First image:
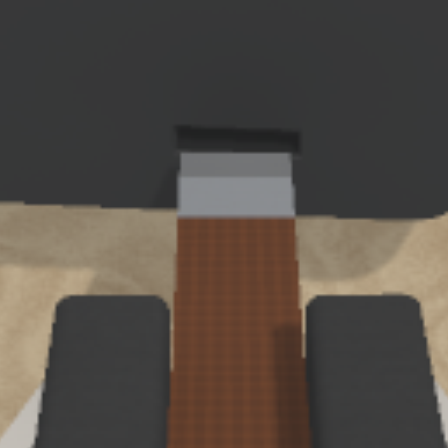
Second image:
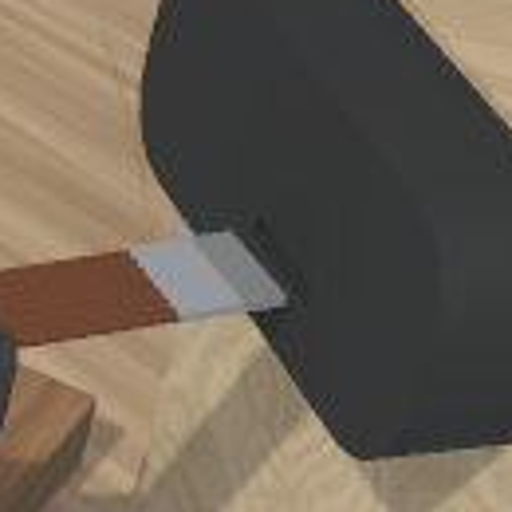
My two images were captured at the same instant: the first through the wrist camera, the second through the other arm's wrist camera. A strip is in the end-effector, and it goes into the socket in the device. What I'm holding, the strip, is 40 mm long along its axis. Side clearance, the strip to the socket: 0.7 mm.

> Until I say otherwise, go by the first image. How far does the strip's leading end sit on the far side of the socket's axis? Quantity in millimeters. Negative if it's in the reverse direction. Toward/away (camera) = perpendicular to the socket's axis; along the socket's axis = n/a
1
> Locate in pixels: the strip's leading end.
(235, 157)
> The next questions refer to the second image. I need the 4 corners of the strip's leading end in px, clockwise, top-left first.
(230, 230), (287, 296), (284, 305), (227, 239)
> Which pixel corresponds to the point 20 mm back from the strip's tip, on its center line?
(44, 303)
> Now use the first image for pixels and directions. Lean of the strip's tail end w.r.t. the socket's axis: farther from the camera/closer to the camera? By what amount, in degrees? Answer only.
Closer, 1 degree
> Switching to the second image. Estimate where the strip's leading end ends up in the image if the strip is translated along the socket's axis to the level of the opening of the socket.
(276, 265)
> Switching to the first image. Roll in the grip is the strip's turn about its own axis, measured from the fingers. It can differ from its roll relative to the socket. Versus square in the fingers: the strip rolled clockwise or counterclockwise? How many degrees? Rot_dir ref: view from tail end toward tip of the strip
0 degrees
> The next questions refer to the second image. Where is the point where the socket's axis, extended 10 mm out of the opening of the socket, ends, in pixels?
(168, 271)
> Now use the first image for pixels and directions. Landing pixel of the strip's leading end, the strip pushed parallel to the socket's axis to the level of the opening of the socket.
(237, 147)
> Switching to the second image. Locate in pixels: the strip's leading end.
(256, 267)
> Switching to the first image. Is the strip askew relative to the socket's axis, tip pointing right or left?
Left
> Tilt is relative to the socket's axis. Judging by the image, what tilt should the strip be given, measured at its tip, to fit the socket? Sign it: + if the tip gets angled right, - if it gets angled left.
5°
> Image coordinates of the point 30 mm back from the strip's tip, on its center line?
(238, 374)
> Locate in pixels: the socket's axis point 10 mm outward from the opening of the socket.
(227, 202)
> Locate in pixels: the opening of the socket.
(237, 142)
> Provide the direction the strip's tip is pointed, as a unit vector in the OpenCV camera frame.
[0.03, -0.31, 0.95]
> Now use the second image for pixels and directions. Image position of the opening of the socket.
(278, 260)
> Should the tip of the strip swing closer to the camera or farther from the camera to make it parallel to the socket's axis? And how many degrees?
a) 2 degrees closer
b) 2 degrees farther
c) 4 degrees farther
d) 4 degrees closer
d
